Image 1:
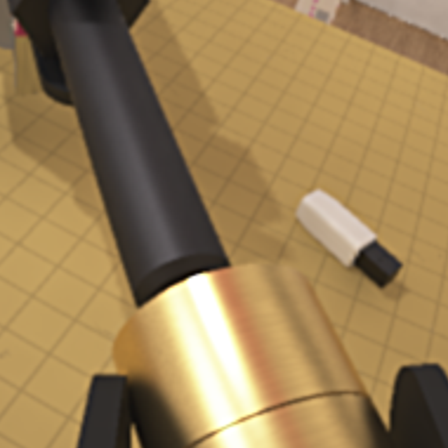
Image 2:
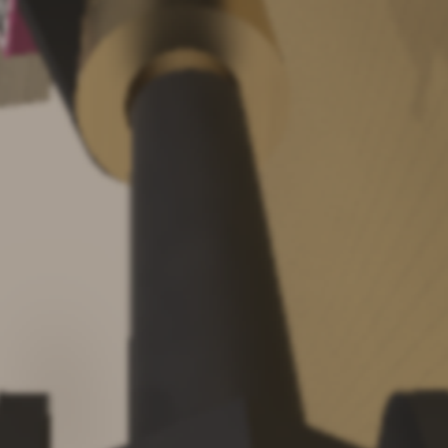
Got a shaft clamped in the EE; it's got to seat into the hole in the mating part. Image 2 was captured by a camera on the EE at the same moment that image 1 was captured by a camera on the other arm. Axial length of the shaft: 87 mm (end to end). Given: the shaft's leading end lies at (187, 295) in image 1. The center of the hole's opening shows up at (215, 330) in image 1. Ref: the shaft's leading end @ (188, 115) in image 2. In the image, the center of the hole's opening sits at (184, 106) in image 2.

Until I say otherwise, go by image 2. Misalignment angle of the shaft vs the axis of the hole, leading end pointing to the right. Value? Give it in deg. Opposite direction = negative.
0.3
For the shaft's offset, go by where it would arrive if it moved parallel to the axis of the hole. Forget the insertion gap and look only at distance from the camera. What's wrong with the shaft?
Too close to the camera.
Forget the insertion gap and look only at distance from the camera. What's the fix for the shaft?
Move it away from the camera.
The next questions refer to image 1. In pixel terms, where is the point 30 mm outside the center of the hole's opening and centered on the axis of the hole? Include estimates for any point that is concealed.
(152, 172)
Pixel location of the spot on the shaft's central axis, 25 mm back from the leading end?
(139, 167)
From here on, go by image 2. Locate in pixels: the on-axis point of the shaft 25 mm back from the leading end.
(197, 219)
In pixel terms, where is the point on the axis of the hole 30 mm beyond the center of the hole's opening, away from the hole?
(196, 227)
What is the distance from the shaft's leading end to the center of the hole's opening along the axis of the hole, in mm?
6 mm
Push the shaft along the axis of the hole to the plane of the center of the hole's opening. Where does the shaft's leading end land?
(185, 93)
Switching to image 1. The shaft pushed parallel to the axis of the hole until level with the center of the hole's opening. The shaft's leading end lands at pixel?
(202, 333)
